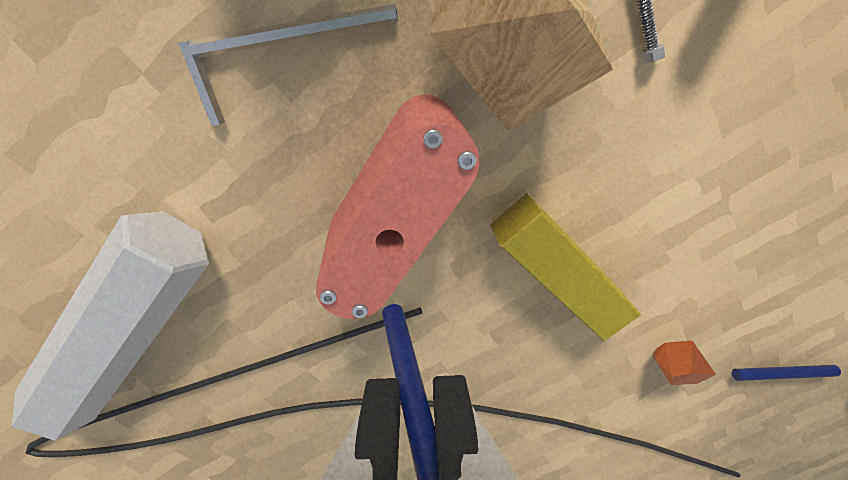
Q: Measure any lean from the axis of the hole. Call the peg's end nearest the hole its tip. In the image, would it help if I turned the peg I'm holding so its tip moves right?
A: Yes
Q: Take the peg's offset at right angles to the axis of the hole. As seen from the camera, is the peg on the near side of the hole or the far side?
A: far
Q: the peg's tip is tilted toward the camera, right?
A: yes
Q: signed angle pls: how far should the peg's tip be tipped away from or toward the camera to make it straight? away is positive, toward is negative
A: +5°
